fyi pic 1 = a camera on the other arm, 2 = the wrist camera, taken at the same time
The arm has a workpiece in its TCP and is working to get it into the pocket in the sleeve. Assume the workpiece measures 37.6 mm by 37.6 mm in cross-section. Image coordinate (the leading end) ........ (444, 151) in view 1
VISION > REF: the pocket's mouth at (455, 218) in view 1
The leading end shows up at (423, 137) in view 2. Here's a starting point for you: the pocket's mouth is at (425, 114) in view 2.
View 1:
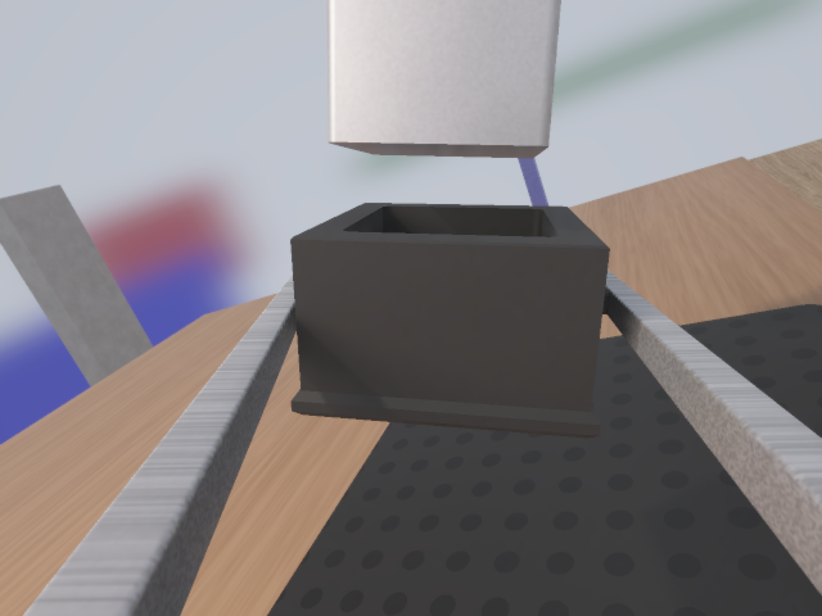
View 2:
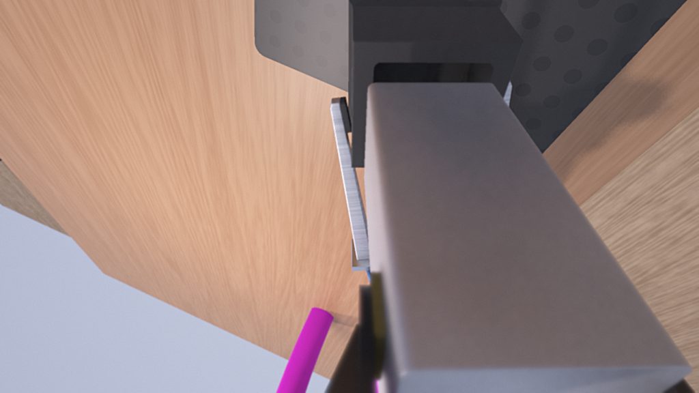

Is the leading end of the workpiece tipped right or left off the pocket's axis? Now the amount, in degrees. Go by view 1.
1 deg left

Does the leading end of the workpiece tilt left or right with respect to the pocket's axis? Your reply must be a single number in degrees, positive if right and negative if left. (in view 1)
-1

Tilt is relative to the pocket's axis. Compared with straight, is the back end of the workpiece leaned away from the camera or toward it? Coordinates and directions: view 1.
Away from the camera

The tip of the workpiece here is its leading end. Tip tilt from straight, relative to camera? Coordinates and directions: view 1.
5° toward the camera.
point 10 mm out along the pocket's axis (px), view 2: (429, 131)
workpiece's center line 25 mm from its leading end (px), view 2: (437, 186)
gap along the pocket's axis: 13.4 mm
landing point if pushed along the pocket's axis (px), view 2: (418, 114)
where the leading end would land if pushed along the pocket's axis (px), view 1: (443, 218)

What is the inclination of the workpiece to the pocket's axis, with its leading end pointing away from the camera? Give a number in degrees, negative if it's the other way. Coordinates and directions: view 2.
+4

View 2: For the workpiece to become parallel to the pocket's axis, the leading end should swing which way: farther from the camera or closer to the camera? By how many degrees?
4 deg closer
